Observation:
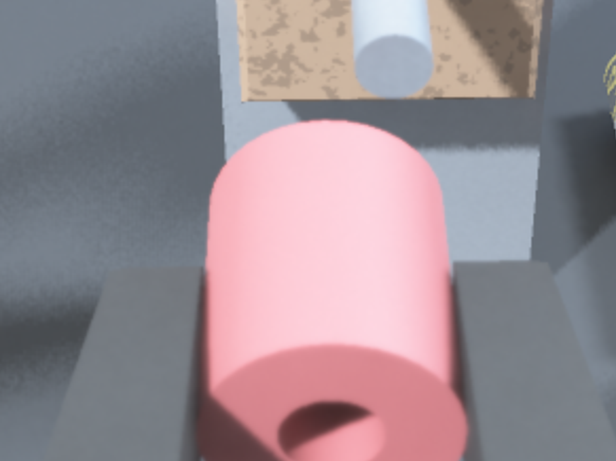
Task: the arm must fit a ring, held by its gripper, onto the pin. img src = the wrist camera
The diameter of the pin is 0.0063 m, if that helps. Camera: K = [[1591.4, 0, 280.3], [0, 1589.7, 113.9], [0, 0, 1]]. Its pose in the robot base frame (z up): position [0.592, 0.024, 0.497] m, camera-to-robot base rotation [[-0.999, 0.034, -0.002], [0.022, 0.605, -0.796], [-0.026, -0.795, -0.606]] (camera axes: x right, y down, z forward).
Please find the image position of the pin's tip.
(393, 66)
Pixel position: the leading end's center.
(326, 208)
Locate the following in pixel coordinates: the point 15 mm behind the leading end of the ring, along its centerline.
(329, 360)
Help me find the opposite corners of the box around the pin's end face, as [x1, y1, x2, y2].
[354, 34, 433, 98]
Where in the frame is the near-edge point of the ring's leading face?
(320, 118)
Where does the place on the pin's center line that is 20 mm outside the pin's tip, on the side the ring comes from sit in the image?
(406, 233)
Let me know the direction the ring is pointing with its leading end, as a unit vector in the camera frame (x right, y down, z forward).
[0.01, -0.63, 0.78]
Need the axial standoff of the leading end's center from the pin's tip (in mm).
14.2
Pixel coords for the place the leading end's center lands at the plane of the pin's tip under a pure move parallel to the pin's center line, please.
(324, 93)
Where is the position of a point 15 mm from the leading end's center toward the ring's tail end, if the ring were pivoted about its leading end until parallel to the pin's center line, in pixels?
(328, 356)
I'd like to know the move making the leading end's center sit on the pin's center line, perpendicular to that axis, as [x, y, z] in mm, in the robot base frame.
[-5.6, 0.2, 2.5]
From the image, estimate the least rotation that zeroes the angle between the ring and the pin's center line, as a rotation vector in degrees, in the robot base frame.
[2, 0, 0]
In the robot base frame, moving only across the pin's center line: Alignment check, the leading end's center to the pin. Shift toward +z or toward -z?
+z
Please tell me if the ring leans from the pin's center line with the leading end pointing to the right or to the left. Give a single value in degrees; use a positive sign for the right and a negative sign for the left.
0
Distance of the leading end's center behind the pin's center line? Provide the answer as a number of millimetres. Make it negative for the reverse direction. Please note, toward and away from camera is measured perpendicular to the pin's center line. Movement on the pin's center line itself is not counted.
2.3
